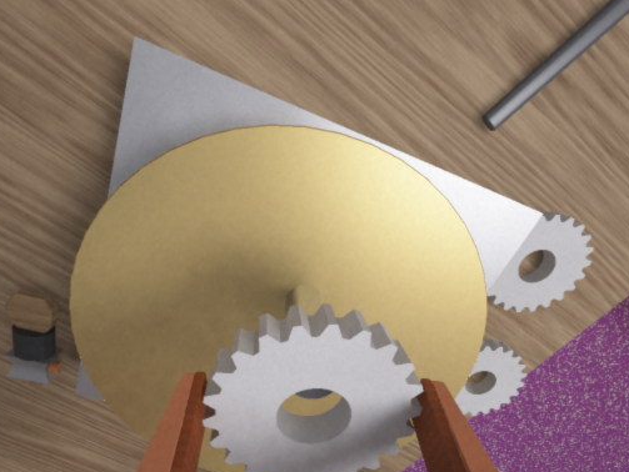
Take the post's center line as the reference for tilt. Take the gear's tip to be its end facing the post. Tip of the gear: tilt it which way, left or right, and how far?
3° to the right
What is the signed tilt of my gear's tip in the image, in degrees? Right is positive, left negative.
-3°
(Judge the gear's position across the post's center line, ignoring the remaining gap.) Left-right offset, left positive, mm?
1.3 mm
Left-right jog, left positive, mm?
-1.3 mm
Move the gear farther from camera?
No
